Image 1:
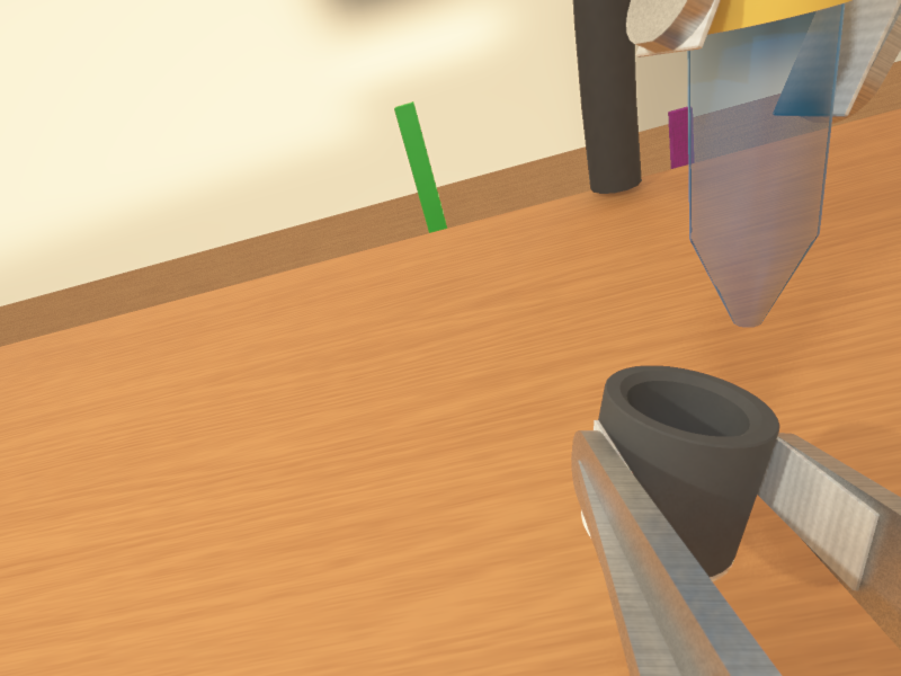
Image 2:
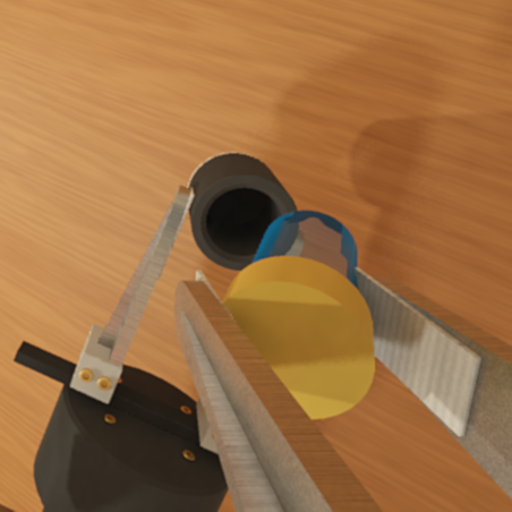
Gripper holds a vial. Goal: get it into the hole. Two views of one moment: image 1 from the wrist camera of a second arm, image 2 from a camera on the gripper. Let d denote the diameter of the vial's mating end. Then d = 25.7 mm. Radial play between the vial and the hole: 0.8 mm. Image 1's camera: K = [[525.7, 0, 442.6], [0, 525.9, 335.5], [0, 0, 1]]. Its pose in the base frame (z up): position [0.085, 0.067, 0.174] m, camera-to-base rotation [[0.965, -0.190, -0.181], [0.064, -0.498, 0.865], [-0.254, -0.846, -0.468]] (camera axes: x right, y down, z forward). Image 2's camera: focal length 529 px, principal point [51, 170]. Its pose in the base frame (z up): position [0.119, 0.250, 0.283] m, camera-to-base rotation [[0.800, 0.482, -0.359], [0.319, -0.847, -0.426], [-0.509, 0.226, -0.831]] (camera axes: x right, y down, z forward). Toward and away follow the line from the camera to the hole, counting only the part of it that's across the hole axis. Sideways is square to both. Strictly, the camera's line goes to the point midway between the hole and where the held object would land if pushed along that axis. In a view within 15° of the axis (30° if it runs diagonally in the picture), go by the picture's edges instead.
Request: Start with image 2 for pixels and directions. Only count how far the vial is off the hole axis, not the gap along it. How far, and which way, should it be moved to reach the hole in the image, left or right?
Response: 19.7 mm left
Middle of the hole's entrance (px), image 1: [688, 399]
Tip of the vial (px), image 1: [747, 321]
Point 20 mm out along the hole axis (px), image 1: [708, 321]
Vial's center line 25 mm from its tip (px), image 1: [751, 225]
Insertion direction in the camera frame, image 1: [-0.05, 0.92, 0.38]
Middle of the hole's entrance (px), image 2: [244, 224]
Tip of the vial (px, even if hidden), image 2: [313, 226]
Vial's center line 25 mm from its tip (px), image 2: [307, 253]
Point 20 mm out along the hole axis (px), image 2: [252, 244]
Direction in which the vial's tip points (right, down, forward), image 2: [0.48, -0.23, 0.84]
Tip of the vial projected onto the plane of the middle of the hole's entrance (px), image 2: [301, 211]
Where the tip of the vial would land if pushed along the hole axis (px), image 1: [730, 379]
